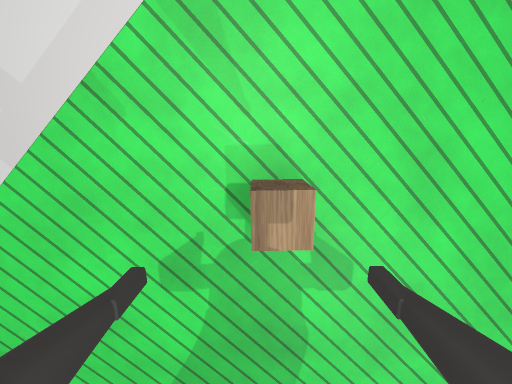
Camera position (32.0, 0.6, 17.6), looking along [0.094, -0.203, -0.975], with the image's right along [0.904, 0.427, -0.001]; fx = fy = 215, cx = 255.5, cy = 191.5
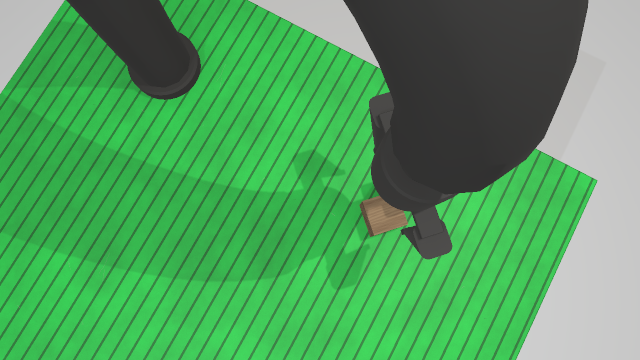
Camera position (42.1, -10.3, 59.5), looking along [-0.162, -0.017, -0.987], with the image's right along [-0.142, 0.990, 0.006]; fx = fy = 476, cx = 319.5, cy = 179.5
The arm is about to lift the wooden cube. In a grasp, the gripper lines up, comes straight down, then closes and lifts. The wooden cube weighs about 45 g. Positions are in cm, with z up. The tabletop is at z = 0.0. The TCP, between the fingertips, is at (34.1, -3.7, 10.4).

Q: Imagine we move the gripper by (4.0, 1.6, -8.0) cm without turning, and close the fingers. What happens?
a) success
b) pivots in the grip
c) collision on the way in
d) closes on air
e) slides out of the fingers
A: c
